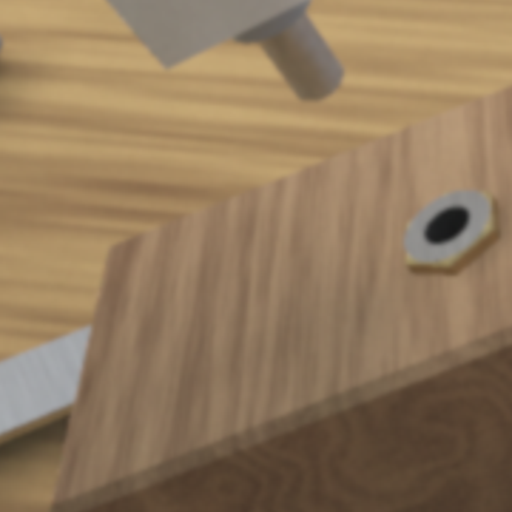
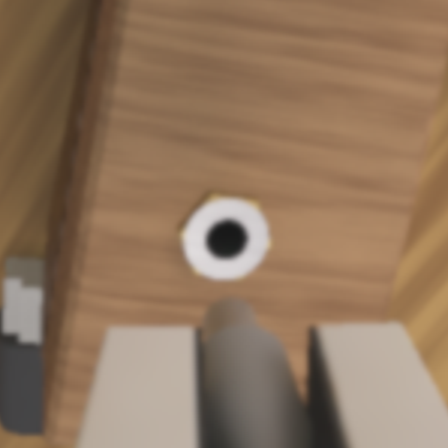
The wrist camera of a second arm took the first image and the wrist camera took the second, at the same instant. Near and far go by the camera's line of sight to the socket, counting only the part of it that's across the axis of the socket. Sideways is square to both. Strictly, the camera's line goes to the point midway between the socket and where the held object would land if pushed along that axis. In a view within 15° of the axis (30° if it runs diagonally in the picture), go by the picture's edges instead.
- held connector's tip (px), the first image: x=323, y=87
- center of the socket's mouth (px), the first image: x=447, y=225
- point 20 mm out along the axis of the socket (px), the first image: x=363, y=104
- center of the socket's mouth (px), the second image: x=226, y=239
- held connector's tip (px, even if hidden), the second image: x=228, y=317
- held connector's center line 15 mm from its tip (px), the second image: x=245, y=387
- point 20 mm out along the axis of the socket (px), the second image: x=255, y=302
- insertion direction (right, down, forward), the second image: [-0.12, -0.13, 0.98]
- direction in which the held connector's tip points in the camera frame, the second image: [-0.07, -0.15, 0.99]
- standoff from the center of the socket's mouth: 26.8 mm
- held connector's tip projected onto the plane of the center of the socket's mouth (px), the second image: x=194, y=230
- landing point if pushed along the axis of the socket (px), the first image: x=442, y=253
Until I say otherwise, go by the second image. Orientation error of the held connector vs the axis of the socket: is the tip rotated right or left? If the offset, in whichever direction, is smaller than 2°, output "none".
right
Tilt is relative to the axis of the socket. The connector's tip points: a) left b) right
b
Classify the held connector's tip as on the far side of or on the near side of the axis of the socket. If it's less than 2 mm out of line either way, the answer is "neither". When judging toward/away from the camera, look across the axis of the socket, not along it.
near side
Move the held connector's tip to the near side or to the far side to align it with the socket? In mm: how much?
2.9 mm to the far side
